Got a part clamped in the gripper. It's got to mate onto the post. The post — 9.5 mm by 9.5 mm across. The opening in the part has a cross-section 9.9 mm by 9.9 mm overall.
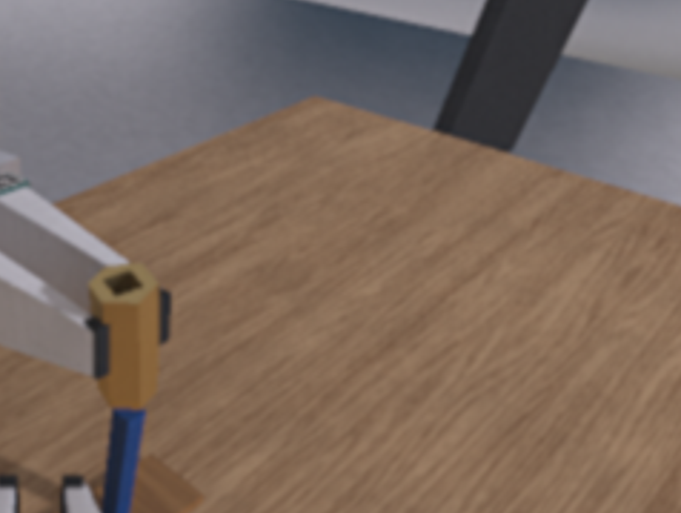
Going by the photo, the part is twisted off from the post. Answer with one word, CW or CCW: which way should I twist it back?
CCW
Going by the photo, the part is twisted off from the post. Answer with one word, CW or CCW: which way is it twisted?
CW
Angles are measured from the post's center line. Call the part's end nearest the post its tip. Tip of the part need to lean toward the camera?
Yes
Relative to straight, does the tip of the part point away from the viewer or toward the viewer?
away
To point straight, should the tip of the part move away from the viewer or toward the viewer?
toward
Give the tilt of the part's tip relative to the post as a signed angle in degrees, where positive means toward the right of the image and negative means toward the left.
+6.6°
